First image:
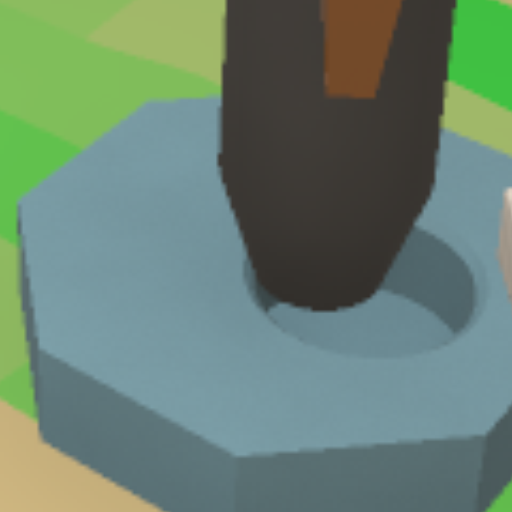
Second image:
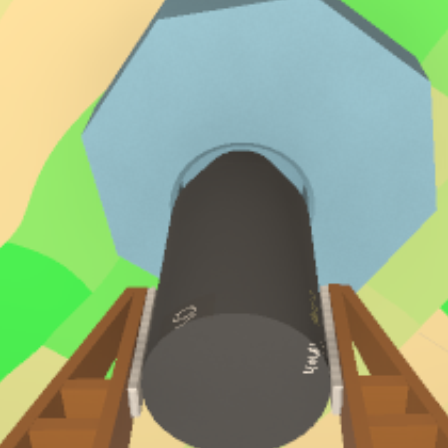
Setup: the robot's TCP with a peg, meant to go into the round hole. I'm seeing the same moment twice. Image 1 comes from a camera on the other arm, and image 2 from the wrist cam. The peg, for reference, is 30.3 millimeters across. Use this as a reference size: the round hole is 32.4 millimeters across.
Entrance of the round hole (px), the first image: [365, 274]
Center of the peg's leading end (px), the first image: [317, 267]
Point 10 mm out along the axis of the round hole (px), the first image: [370, 221]
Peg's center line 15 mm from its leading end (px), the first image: [324, 186]
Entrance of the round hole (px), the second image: [242, 208]
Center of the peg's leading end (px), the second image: [241, 185]
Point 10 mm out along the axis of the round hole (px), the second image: [242, 229]
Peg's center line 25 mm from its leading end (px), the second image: [240, 241]
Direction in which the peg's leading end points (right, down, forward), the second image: [0.00, -0.50, 0.86]
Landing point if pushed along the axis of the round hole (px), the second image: [241, 183]
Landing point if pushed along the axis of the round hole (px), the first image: [317, 274]

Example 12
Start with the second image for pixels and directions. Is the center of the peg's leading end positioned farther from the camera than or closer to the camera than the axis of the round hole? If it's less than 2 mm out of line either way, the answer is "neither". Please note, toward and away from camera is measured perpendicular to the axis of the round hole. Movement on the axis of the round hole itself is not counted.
Closer

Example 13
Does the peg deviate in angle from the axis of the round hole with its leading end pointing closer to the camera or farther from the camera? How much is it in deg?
0.0°

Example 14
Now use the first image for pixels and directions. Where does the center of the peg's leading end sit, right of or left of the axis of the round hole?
Left

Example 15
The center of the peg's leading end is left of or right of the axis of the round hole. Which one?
Left
